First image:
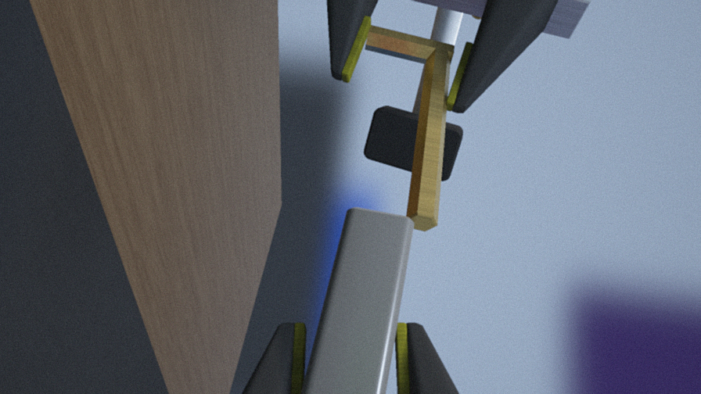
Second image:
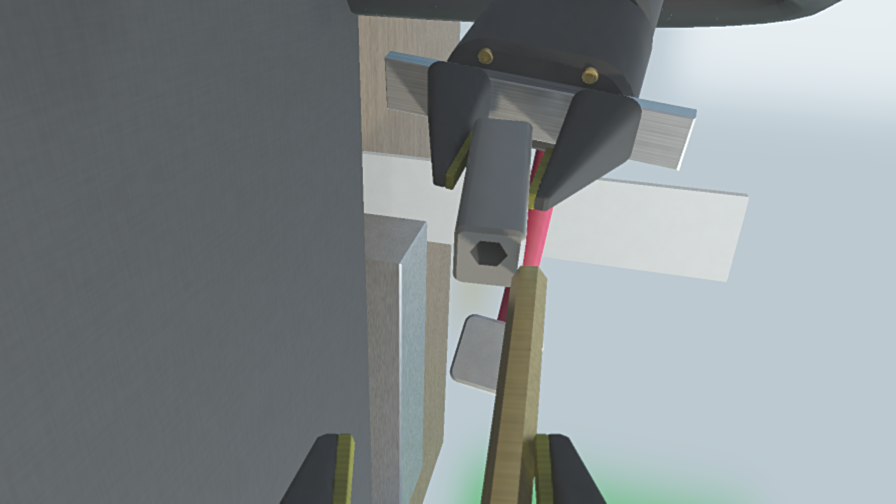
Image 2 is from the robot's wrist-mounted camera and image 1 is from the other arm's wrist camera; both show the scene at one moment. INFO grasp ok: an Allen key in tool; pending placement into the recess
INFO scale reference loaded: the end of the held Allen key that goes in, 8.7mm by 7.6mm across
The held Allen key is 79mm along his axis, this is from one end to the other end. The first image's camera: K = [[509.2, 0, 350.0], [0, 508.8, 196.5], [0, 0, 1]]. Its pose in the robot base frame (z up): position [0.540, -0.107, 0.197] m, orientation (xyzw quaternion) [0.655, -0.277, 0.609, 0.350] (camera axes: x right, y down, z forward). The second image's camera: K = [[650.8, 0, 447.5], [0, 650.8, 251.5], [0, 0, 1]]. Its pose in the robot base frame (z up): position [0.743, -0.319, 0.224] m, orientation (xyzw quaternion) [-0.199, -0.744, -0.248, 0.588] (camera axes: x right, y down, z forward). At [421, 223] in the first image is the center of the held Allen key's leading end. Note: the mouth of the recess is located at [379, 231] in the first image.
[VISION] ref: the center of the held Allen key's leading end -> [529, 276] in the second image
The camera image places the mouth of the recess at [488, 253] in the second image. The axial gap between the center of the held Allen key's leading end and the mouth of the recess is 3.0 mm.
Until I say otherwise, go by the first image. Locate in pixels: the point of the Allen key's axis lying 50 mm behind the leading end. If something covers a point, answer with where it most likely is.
[434, 100]
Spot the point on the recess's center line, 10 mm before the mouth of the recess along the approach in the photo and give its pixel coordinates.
[386, 200]
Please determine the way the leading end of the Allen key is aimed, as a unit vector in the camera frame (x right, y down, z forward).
[-0.17, 0.77, -0.62]
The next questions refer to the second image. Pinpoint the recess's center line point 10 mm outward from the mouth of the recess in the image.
[485, 283]
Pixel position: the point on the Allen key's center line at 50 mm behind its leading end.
[512, 442]
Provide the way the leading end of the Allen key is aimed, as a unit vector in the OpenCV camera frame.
[0.16, -0.58, 0.80]
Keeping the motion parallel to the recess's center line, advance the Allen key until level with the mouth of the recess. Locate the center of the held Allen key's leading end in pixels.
[530, 268]
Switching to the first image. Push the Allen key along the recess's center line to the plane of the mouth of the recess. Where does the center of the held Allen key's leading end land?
[419, 233]
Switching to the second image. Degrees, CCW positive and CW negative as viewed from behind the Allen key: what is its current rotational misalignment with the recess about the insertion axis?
8°
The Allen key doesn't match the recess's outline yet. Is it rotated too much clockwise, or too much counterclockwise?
It's rotated too much counterclockwise.
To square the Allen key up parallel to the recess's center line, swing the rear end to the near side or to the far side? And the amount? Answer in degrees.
far side, 8°
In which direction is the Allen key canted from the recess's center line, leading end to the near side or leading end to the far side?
far side
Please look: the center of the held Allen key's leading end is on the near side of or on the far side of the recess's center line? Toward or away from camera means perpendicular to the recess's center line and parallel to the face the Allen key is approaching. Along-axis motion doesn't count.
far side
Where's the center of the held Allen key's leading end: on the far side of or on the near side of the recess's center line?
far side
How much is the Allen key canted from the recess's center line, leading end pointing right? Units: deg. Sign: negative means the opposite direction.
2
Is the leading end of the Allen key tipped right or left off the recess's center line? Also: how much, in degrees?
right, 2°
